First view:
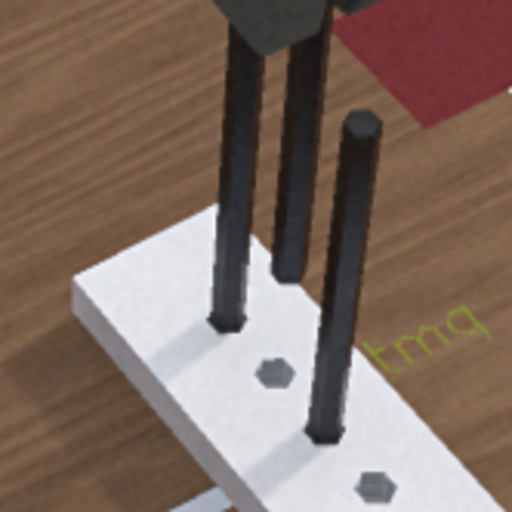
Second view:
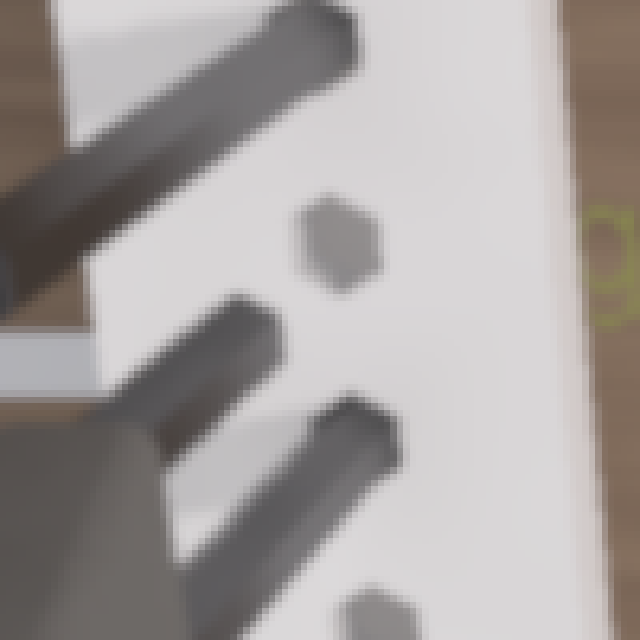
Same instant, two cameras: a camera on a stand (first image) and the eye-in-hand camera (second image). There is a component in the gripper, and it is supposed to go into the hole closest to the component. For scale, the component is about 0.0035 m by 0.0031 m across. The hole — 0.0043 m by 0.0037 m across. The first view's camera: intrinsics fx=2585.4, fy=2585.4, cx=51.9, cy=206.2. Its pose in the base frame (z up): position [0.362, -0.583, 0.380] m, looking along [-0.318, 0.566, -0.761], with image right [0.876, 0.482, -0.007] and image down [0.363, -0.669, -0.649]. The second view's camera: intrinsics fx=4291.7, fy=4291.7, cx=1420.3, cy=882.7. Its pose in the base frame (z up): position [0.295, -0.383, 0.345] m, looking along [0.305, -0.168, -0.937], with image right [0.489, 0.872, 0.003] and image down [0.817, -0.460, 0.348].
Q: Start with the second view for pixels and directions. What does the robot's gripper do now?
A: It's lined up and straight, so guide it straight in.
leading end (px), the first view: [288, 274]
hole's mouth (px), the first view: [275, 373]
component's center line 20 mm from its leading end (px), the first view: [301, 132]
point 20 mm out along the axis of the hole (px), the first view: [287, 244]
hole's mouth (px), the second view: [335, 245]
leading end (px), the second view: [244, 337]
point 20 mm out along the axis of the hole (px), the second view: [204, 361]
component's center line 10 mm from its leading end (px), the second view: [170, 402]
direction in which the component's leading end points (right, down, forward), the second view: [0.00, -0.35, 0.94]
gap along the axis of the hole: 15.6 mm
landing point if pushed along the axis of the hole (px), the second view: [342, 248]
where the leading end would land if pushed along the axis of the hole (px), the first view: [278, 373]
